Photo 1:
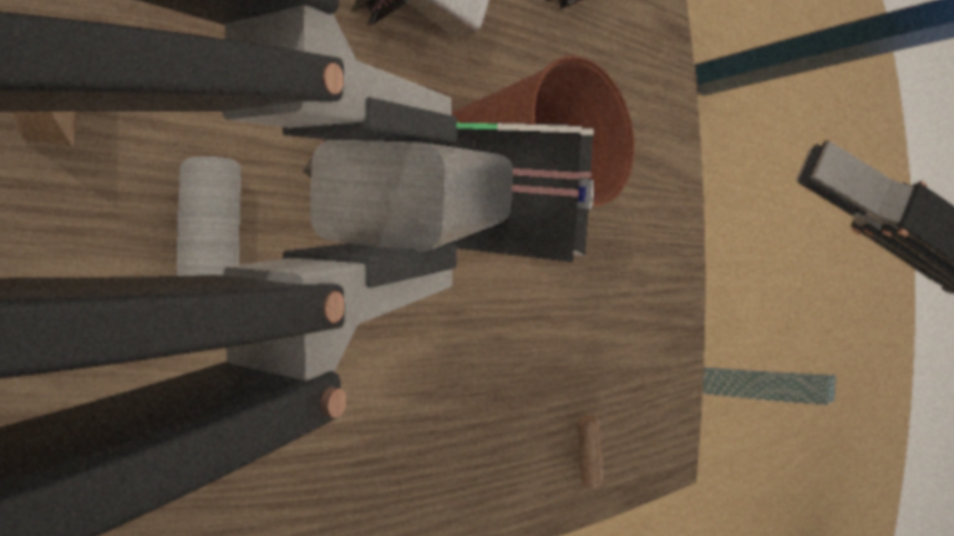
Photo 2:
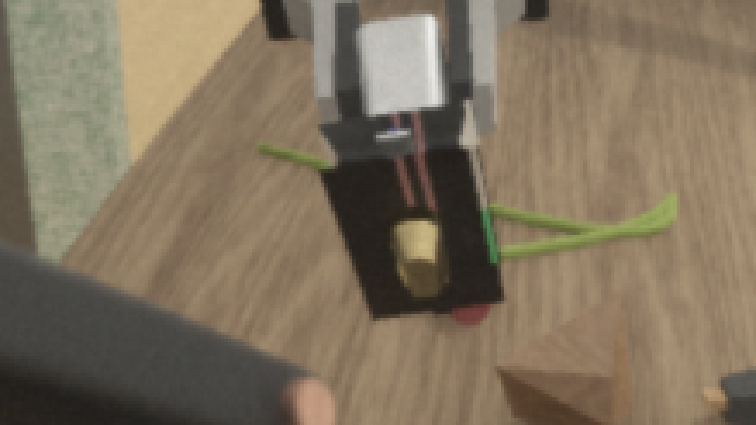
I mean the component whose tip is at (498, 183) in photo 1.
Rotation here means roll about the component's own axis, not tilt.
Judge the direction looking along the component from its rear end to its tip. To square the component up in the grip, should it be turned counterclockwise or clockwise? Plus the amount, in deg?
4° counterclockwise
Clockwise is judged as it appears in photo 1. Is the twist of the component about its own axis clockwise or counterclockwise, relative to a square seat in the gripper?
Clockwise
